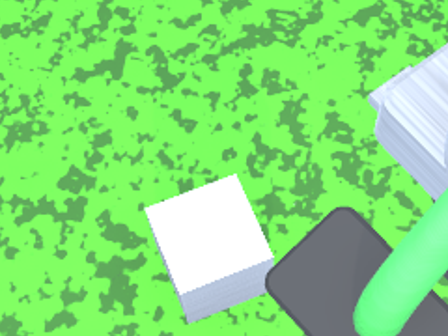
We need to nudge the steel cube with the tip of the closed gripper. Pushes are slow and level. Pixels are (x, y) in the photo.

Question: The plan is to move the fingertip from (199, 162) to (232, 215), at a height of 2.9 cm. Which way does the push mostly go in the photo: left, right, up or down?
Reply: down

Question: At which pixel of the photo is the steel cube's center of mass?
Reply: (211, 250)

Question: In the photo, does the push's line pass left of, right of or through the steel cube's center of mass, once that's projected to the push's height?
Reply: Right of it

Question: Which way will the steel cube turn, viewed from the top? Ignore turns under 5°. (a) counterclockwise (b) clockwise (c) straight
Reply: b
